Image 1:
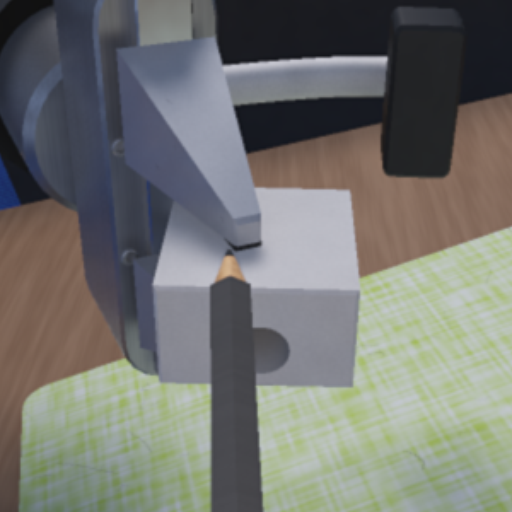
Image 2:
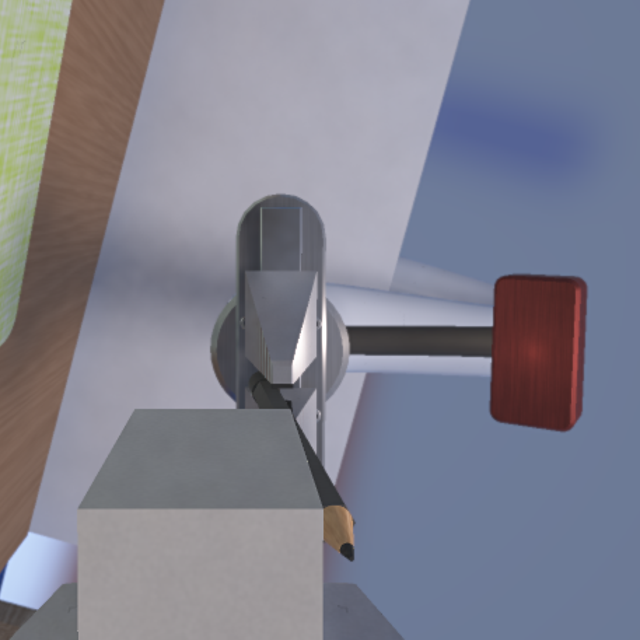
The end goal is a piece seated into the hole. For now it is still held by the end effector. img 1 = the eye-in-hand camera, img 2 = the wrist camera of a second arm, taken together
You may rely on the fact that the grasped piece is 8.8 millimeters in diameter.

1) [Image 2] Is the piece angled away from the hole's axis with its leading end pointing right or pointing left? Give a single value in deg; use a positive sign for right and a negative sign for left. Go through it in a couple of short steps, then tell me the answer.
Leading end at (351, 559)
50 mm back along its center line: (298, 454)
If it were straight, that would be at (319, 470)
The difference has a component of 19.0 px left
At about 4.14 px/mm, that's 19.0 / 4.14 = 4.6 mm
Its back end leans asin(4.6 / 50) = 5° that way, so its leading end points right
=> 5
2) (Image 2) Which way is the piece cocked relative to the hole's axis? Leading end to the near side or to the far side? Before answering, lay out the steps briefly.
Leading end at (351, 559)
50 mm back along its center line: (298, 454)
If it were straight, that would be at (319, 470)
The difference has a component of 19.1 px to the near side
At about 4.1 px/mm, that's 19.1 / 4.1 = 4.7 mm
Its back end leans asin(4.7 / 50) = 5° that way, so its leading end points to the far side
=> Far side
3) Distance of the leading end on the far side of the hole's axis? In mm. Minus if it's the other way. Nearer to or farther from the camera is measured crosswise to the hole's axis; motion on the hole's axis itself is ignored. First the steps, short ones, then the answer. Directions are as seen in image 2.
Image 2: leading end at (351, 559), hole at (196, 529)
Image 1: leading end at (229, 250), hole at (261, 350)
Let g be the gap along the axis, d the offset away from image 2's camera, and s the offset to the right in image 2
s ≈ 26.0 mm
In image 2 it looks -1.7 mm out along the axis: 0.37 g - 0.9 d + 0.24 s = -1.7
In image 1 it looks -19.7 mm out along the axis: 0.6 g - 0.07 d - 0.8 s = -19.7
Solving: g = 3.0 mm, d = 10.1 mm
=> 10.1
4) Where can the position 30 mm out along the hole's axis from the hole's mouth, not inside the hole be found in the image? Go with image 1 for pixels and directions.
(255, 444)
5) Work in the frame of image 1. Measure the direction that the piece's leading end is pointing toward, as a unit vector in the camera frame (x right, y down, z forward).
[-0.07, -0.62, 0.79]
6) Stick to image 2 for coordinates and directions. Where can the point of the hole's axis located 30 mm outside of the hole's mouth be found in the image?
(203, 473)
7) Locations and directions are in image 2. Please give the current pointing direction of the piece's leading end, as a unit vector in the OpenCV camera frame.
[0.10, 0.11, -0.99]
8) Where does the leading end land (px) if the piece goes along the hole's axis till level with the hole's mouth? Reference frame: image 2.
(354, 566)
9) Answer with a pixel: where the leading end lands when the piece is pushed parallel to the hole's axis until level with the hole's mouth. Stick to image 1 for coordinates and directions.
(230, 243)
